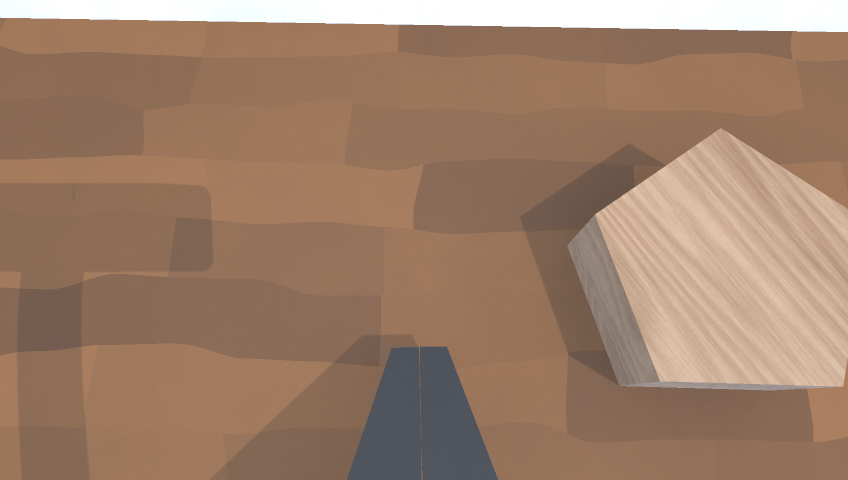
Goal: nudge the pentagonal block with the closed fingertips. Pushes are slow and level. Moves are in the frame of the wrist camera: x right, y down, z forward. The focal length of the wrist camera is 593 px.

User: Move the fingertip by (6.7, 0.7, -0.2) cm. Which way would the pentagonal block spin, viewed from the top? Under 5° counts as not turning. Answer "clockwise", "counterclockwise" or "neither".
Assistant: counterclockwise

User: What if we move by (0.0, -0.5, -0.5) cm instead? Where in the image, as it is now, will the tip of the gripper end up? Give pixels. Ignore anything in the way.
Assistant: (419, 344)
